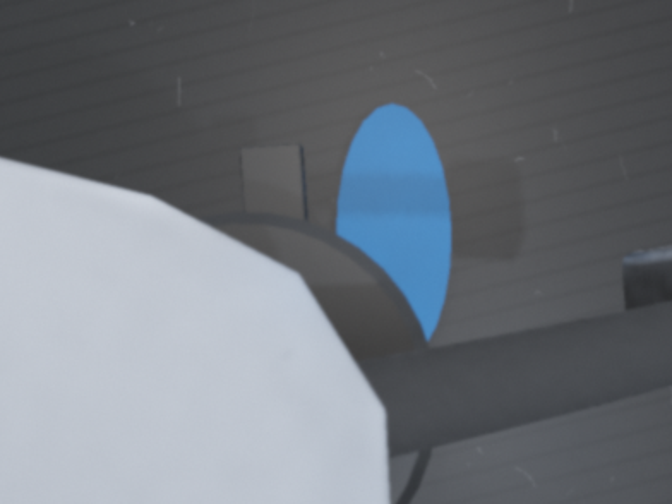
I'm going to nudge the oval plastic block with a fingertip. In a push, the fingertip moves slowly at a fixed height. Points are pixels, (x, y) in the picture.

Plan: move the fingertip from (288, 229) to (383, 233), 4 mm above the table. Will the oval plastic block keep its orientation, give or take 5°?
Yes
